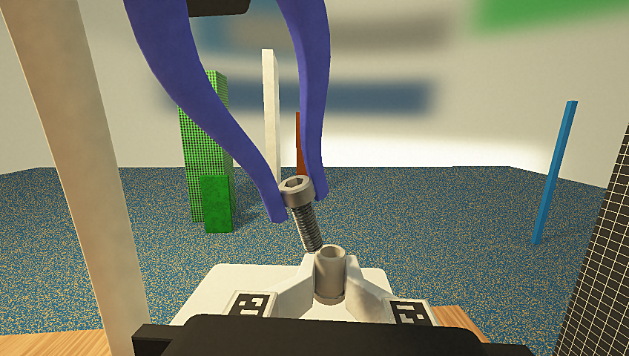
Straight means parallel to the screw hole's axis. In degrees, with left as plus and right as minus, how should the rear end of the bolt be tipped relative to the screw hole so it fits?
-13.5°
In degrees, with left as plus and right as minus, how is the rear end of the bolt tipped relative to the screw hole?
+13.5°
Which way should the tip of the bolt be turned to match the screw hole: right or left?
Left
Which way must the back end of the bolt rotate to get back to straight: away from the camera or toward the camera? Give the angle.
Away from the camera, 11.3°
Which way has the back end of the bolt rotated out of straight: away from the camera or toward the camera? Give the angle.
Toward the camera, 11.3°
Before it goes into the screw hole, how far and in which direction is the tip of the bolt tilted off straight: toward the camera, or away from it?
11.3° away from the camera
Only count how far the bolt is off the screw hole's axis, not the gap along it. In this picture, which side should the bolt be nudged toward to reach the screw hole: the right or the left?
It should be nudged toward the right.
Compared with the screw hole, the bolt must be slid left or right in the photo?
Right
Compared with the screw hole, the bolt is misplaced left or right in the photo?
Left
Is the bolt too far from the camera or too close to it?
Too close to the camera, by 3.5 mm.
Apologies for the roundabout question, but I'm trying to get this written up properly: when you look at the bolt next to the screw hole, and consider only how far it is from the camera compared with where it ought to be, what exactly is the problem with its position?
It's too close to the camera
